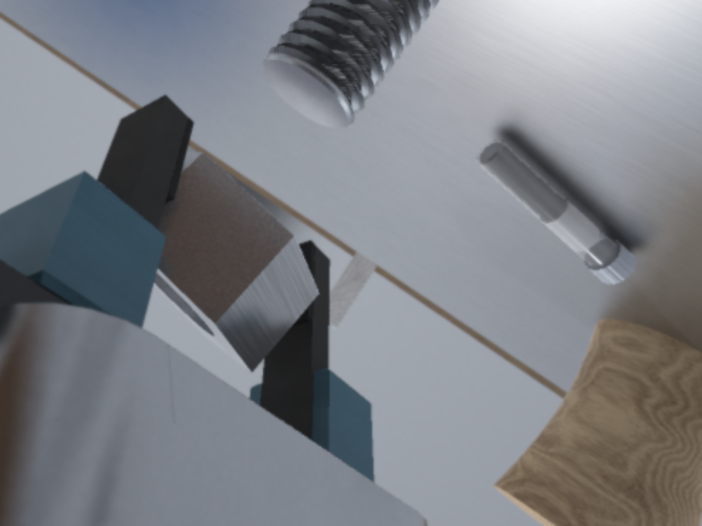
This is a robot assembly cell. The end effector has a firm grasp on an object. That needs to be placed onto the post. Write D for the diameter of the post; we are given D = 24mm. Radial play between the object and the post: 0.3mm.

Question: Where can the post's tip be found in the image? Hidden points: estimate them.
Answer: [304, 95]
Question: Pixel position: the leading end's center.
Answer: [239, 218]
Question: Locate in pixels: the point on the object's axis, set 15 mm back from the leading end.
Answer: [188, 271]
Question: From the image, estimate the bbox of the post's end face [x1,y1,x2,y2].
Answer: [263, 59, 347, 128]
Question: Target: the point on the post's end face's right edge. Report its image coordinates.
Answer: [345, 125]
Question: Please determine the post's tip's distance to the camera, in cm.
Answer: 12.9 cm
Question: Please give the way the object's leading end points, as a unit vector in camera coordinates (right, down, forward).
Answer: [0.66, -0.66, 0.35]
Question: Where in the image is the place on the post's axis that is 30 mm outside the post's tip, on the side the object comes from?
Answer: [219, 206]
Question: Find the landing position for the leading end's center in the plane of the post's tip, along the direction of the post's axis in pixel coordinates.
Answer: [317, 114]
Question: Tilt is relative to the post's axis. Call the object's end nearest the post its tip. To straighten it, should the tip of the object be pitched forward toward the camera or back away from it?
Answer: The tip should be pitched forward toward the camera.
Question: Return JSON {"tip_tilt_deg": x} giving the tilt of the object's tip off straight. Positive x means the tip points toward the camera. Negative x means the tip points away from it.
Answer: {"tip_tilt_deg": -5}
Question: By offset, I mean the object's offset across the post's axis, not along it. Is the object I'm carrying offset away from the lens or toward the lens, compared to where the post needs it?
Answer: It's offset away from the lens.
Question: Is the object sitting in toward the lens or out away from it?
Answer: out
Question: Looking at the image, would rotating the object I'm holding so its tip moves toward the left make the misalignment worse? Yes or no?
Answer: No
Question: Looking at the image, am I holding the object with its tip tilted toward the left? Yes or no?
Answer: No
